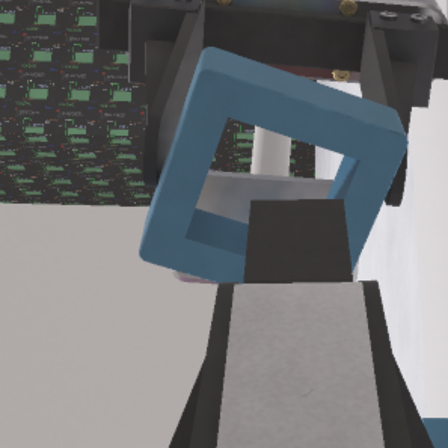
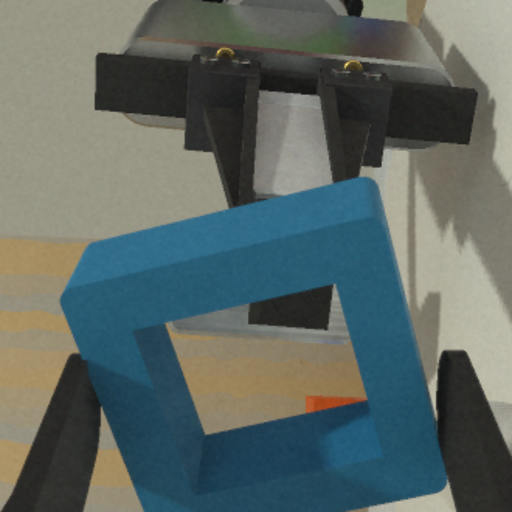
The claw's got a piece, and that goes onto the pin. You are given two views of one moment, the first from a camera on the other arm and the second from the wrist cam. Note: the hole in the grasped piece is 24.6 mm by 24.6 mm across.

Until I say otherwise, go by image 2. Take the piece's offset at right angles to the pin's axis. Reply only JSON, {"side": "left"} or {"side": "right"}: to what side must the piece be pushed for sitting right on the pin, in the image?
{"side": "right"}
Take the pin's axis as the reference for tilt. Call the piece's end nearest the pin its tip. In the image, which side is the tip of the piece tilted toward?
Right
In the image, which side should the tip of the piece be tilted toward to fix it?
Left
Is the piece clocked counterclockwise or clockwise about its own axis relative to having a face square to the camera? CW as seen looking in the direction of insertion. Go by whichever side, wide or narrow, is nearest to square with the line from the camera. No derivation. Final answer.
Counterclockwise
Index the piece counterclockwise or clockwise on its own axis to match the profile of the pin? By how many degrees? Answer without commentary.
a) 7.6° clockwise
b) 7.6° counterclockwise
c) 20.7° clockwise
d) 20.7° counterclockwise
c
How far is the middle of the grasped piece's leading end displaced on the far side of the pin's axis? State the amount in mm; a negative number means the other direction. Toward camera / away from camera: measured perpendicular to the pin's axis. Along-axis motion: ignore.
-7.7
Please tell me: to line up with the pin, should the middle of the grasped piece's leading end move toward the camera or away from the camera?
Away
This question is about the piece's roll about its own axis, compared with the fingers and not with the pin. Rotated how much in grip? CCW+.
+15.2°
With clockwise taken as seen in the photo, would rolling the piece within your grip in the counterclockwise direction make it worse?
Yes
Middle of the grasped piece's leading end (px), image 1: (271,199)
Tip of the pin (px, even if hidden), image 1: (297,235)
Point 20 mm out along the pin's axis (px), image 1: (297,183)
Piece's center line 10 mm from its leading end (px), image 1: (270,177)
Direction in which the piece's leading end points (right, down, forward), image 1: [0.07, 0.42, -0.90]
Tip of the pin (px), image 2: (292,295)
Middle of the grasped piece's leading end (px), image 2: (266,340)
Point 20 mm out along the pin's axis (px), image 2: (294,354)
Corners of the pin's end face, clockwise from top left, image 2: (265,266), (324,271), (318,324), (260,319)
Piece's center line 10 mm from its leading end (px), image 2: (262,378)
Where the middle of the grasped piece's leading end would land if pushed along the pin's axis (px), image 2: (267,252)
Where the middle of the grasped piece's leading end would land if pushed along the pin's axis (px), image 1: (267,279)
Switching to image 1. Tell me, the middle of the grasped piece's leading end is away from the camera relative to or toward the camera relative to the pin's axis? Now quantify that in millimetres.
Away, 7.4 mm
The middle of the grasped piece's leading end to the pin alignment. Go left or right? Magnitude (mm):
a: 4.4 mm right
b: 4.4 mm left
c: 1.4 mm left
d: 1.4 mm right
a
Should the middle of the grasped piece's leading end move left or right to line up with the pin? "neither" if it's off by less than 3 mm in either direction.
Right
